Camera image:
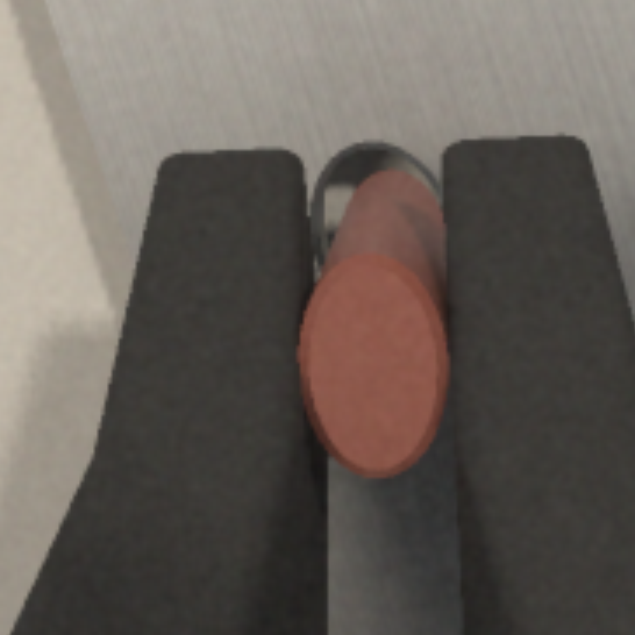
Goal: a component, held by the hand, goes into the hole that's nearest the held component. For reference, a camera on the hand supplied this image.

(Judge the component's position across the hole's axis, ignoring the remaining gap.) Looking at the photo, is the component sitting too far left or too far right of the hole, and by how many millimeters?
Too far right, 1 mm
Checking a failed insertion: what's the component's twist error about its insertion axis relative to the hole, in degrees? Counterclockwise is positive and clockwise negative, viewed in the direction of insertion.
-15.2°
